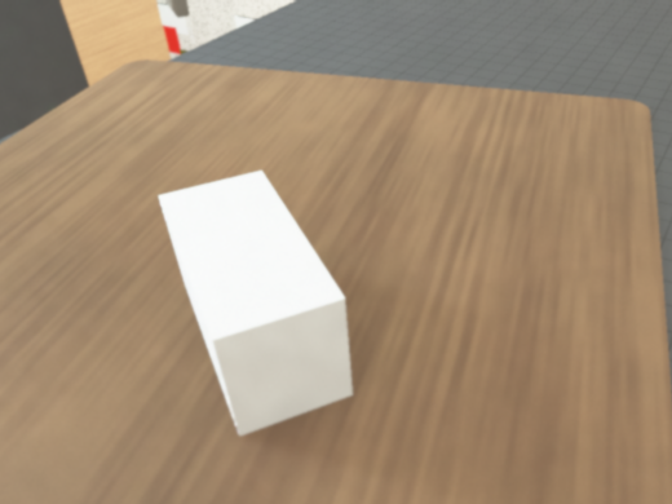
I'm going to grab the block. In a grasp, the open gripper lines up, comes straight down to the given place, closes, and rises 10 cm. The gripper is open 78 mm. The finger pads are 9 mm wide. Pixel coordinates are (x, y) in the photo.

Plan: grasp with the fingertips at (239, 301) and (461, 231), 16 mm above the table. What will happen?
A finger hits the block on the way in.
